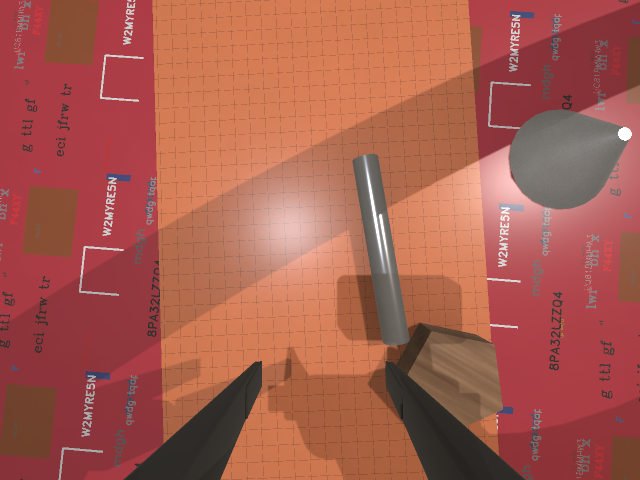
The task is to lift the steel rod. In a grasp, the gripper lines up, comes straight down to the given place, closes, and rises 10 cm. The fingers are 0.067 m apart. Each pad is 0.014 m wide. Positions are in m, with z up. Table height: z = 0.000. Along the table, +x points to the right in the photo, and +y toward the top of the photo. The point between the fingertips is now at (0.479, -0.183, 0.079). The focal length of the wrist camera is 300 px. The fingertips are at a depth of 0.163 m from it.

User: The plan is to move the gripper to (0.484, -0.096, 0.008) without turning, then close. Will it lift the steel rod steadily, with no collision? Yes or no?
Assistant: No

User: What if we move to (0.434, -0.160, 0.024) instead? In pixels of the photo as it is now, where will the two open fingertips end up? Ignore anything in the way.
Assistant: (215, 310) and (307, 310)

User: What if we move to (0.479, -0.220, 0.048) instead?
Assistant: (271, 412) and (375, 412)

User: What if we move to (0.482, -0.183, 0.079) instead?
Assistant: (267, 373) and (391, 373)

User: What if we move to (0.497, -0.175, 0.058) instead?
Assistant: (298, 346) and (407, 346)

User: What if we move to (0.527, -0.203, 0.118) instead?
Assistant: (358, 461) and (523, 462)
